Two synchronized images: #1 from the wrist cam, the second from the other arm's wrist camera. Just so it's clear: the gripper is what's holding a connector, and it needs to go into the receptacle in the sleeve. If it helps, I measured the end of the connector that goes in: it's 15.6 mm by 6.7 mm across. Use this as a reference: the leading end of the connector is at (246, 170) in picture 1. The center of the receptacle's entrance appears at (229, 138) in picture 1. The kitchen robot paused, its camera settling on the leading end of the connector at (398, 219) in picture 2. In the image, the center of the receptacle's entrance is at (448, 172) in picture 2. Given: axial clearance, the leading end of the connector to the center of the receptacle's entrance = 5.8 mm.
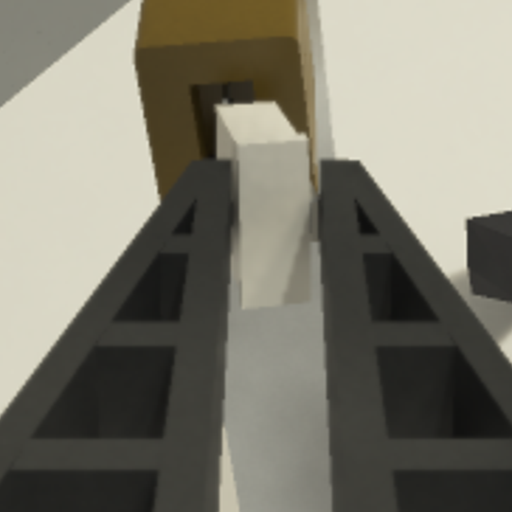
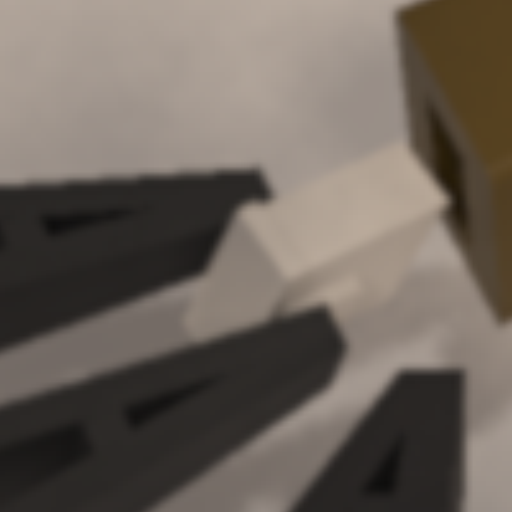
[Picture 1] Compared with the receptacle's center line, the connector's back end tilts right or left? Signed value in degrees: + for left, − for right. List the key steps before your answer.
Leading end at (246, 170)
10 mm back along its center line: (261, 199)
If it were straight, that would be at (244, 232)
The difference has a component of 16.0 px right
At about 9.36 px/mm, that's 16.0 / 9.36 = 1.7 mm
Its back end leans asin(1.7 / 10) = 10° that way, so its leading end points left
Answer: -10
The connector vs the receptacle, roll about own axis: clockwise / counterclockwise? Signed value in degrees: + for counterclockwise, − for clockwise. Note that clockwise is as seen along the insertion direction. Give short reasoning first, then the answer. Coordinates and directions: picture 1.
Across its leading end, its midline runs from (217, 172) to (275, 168)
Matched to the receptacle, that would run from (217, 176) to (275, 164)
So it's rolled about 7° clockwise
Answer: -7
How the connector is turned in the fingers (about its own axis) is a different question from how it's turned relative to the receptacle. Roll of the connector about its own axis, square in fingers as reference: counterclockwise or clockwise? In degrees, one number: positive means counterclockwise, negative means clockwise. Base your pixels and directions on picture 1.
1
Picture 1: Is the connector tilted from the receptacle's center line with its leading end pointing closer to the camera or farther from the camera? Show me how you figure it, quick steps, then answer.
Leading end at (246, 170)
10 mm back along its center line: (261, 199)
If it were straight, that would be at (244, 232)
The difference has a component of 27.7 px closer to the camera
At about 7.1 px/mm, that's 27.7 / 7.1 = 3.9 mm
Its back end leans asin(3.9 / 10) = 23° that way, so its leading end points farther from the camera
Answer: Farther
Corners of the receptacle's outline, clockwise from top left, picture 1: (188, 85), (252, 80), (267, 188), (206, 193)
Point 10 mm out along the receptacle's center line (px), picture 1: (226, 196)
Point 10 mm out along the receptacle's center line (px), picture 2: (343, 219)
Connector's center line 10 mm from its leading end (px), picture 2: (307, 264)
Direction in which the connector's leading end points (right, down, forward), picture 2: [0.71, -0.28, 0.65]
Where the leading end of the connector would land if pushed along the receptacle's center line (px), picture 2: (459, 192)
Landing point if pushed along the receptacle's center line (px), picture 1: (247, 137)
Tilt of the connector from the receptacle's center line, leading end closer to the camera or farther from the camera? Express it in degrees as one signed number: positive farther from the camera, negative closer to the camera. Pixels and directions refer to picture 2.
25
